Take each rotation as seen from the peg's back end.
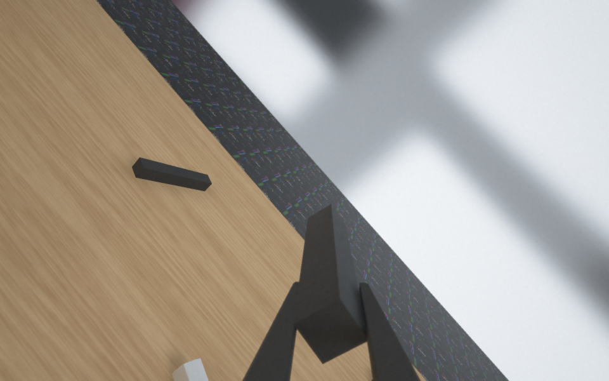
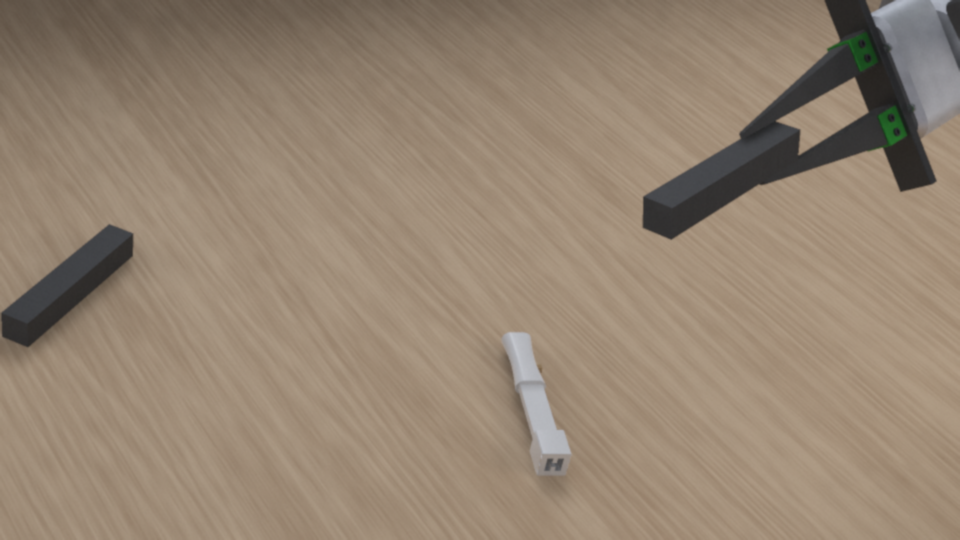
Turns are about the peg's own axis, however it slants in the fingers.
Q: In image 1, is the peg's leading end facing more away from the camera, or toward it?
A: away

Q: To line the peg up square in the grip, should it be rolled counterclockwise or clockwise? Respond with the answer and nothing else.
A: clockwise
